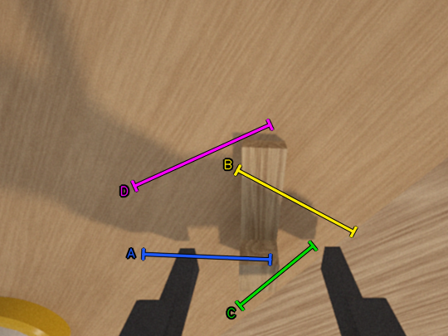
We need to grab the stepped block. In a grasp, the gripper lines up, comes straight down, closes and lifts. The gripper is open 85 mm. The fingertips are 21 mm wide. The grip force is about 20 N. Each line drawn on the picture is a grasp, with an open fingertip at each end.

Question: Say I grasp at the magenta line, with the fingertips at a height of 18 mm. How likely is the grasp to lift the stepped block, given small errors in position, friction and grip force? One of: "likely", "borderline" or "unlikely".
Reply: unlikely
